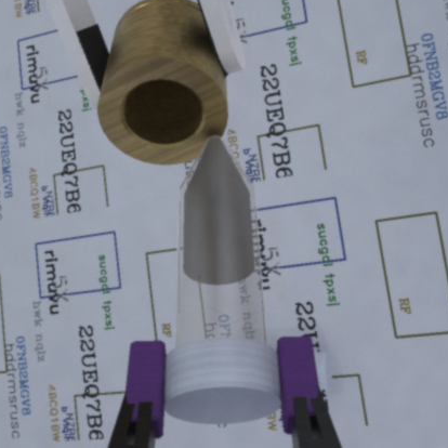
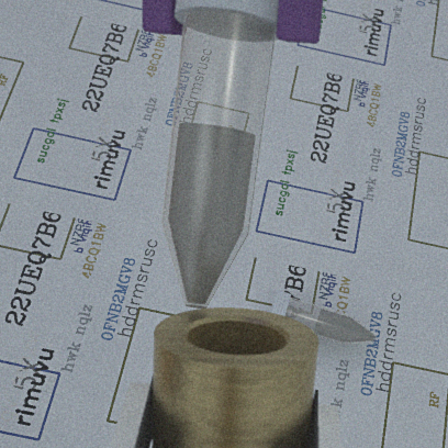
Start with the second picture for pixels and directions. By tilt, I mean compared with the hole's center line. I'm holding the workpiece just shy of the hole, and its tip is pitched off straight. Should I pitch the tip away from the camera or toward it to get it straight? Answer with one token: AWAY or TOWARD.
AWAY
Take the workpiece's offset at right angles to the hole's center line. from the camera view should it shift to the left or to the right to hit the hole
to the right
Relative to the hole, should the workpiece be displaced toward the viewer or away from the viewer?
Toward the viewer
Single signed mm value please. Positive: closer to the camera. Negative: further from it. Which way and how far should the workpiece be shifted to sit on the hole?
12
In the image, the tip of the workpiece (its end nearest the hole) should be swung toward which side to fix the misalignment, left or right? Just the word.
right
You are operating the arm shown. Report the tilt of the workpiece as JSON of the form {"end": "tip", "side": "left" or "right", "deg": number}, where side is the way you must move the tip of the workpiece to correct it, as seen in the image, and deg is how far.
{"end": "tip", "side": "right", "deg": 4.3}
